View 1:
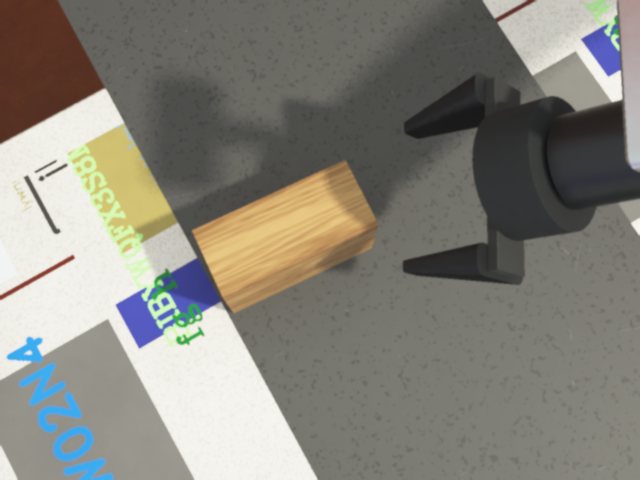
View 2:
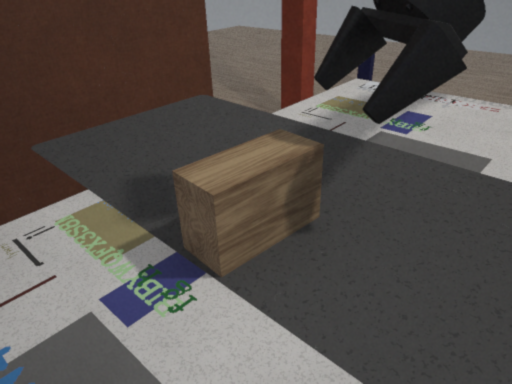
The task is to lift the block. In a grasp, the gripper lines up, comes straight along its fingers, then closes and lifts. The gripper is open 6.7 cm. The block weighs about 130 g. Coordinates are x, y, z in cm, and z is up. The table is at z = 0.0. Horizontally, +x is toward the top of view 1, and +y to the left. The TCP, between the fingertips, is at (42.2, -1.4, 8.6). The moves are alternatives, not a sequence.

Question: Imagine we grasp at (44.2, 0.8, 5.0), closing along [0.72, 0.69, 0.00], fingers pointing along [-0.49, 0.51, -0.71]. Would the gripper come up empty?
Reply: Yes

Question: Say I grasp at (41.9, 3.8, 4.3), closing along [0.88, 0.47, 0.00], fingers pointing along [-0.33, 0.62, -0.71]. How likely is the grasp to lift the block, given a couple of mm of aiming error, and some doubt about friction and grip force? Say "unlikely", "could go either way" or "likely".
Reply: likely

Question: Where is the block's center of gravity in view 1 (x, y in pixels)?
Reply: (287, 239)

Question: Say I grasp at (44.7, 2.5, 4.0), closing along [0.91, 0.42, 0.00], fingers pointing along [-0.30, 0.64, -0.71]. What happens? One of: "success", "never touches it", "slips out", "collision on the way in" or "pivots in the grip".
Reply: collision on the way in

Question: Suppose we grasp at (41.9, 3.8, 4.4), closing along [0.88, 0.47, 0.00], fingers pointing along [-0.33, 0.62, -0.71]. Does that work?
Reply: Yes

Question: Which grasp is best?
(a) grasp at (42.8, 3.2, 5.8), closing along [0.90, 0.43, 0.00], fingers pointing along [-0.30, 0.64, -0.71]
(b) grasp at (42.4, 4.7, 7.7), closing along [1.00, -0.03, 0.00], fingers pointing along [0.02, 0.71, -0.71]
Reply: (a)

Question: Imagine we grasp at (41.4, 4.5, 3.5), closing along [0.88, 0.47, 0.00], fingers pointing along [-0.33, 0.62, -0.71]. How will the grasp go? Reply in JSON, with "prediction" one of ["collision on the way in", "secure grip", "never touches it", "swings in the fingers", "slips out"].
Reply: {"prediction": "secure grip"}

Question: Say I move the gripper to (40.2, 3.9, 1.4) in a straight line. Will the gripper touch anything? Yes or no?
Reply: Yes

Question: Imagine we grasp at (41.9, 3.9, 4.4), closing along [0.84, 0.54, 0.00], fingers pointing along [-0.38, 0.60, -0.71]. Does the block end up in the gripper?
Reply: Yes.
